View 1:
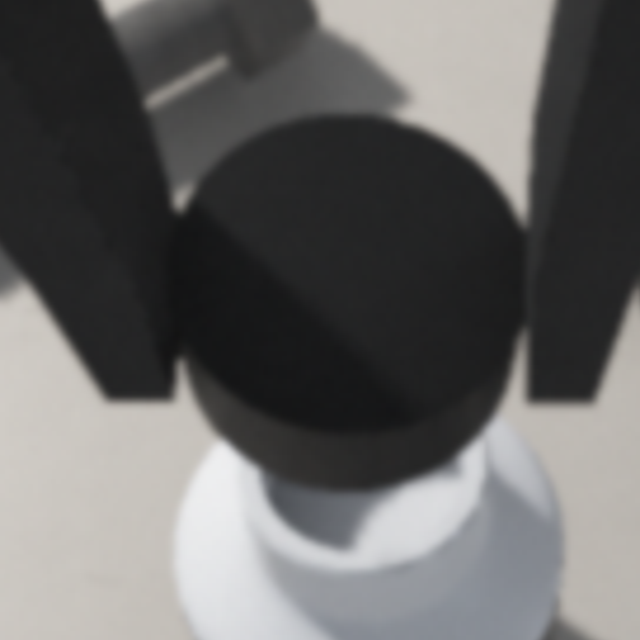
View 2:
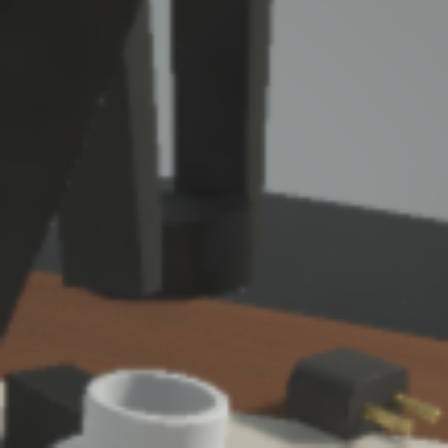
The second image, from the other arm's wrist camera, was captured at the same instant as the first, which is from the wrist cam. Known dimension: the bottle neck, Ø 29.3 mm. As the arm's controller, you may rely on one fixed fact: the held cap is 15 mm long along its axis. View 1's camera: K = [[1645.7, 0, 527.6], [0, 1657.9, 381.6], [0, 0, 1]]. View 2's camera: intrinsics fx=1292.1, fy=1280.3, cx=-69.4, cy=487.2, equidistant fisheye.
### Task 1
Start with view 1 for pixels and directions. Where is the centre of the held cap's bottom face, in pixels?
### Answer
[350, 337]
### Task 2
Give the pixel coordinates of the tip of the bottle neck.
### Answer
[362, 458]
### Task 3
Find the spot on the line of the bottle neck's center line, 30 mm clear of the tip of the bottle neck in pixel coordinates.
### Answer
[347, 305]
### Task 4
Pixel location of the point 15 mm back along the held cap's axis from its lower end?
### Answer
[351, 266]
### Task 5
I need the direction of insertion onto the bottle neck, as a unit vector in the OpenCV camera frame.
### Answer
[-0.03, 0.54, 0.84]
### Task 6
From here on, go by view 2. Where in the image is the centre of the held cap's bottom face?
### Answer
[169, 280]
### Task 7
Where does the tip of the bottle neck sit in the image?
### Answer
[158, 394]
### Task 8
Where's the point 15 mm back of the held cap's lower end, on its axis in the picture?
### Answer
[164, 206]
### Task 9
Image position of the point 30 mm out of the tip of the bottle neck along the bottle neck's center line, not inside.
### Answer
[172, 253]
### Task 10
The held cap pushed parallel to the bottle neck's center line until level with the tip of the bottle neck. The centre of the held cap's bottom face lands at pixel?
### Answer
[158, 394]
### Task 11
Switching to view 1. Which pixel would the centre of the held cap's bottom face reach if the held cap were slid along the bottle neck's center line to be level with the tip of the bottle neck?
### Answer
[363, 458]
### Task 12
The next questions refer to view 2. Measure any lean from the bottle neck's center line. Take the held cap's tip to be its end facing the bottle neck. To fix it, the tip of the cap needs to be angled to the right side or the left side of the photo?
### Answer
It needs to be angled to the left side.
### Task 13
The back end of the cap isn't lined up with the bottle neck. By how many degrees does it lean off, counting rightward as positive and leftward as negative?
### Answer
-9°
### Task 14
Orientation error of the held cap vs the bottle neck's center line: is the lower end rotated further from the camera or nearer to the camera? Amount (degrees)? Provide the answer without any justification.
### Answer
Nearer, 1°
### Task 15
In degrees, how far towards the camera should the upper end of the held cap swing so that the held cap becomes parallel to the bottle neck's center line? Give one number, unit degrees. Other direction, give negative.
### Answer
1
